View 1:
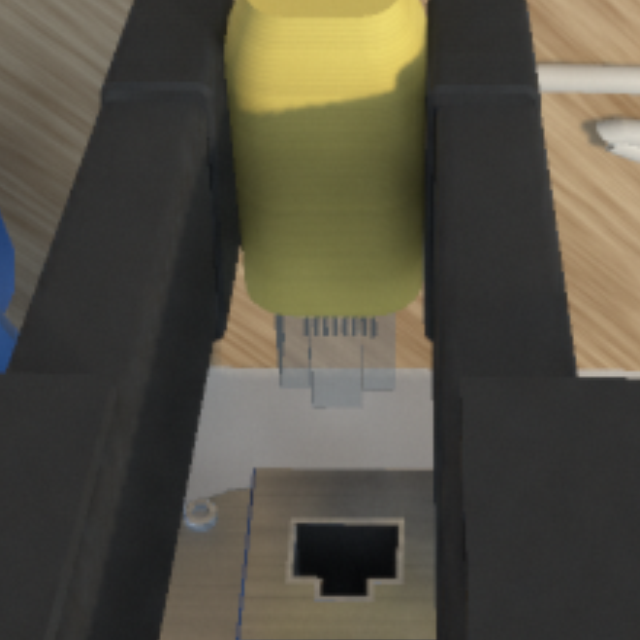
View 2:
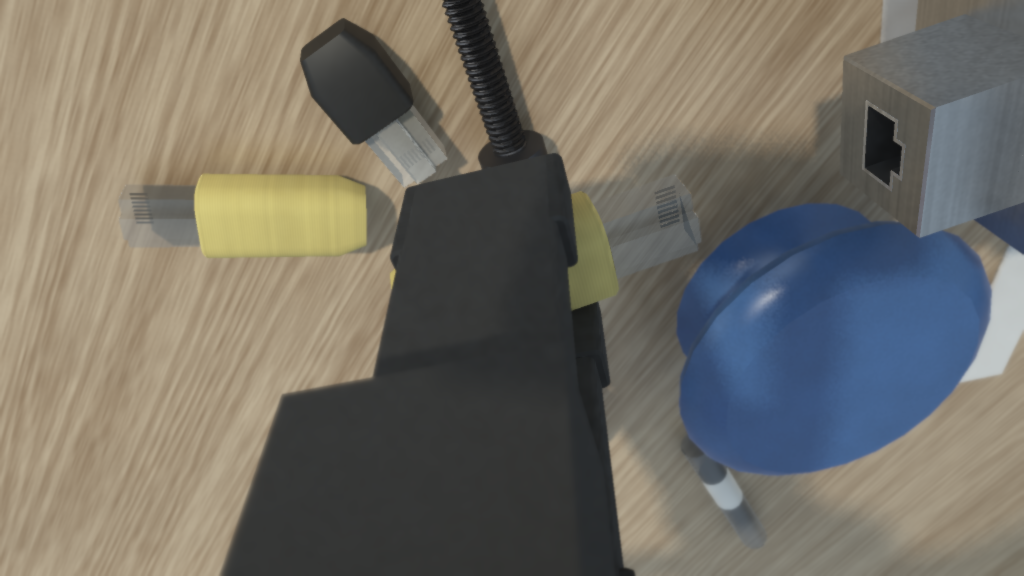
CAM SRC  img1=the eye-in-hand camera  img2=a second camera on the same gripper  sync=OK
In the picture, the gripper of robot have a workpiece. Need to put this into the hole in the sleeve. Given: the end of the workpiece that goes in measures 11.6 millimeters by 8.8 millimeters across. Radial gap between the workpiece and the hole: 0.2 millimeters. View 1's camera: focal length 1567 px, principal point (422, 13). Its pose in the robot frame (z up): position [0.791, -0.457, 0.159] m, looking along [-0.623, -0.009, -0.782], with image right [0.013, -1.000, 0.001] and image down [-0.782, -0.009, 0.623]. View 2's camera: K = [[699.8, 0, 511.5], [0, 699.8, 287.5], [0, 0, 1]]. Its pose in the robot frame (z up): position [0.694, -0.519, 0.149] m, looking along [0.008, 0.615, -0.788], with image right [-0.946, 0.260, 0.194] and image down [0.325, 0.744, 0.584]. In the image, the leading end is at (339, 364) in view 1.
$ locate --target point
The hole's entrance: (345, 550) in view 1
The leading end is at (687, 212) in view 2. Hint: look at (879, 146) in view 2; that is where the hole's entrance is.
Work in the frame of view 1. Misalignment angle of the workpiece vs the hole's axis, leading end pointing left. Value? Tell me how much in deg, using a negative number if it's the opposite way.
0
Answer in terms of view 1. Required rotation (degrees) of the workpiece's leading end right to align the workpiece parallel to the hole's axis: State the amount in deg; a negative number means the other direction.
0
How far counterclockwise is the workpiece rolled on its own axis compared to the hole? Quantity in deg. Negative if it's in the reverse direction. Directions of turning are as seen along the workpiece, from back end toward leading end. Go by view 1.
0
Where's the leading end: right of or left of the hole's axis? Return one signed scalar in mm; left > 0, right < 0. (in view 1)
0.1
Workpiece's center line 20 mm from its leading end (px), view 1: (333, 228)
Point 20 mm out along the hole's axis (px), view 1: (342, 444)
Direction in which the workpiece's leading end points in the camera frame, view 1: [-0.01, 0.78, 0.62]
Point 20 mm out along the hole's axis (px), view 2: (764, 185)
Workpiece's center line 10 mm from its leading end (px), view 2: (630, 232)
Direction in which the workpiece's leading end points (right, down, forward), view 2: [0.94, -0.33, -0.01]
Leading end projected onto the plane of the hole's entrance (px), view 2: (878, 146)
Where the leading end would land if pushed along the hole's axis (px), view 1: (345, 550)
